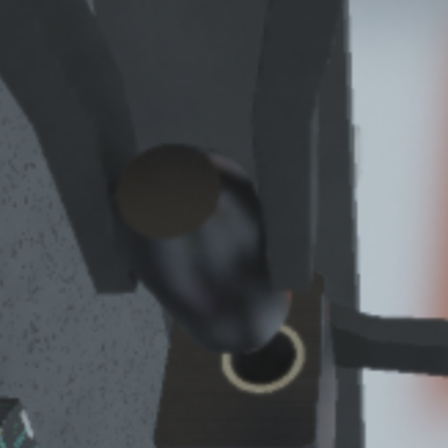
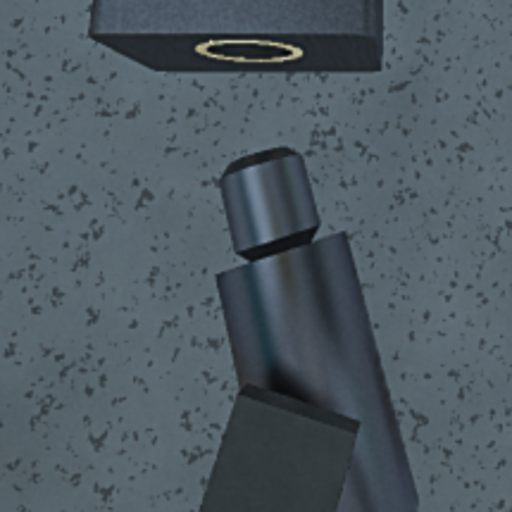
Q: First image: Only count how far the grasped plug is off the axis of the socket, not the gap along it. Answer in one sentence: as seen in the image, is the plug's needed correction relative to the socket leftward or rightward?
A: Its needed correction is rightward.
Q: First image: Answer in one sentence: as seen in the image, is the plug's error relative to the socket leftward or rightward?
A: Its error is leftward.
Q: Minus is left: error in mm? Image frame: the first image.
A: -1.4 mm
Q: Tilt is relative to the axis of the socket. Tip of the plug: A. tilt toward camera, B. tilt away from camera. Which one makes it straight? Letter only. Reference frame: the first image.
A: A
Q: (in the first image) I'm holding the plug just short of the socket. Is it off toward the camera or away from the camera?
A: It's off toward the camera.
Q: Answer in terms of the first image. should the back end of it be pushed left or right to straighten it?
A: right
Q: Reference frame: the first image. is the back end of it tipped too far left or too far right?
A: left
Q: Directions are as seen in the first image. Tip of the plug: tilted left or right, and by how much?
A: Right by 5°
